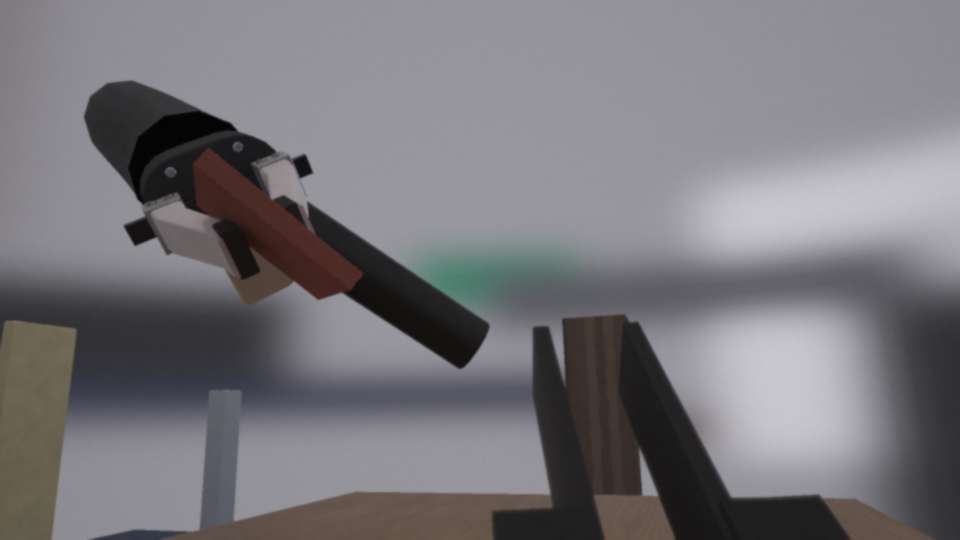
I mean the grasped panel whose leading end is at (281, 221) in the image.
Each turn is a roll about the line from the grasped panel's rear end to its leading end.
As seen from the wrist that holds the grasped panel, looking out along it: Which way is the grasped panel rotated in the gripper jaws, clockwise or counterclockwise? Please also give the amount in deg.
Clockwise, 25°
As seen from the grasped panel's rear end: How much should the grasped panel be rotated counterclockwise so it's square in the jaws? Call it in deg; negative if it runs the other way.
+25
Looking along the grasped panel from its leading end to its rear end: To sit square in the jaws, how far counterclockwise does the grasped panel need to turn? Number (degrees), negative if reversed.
-25
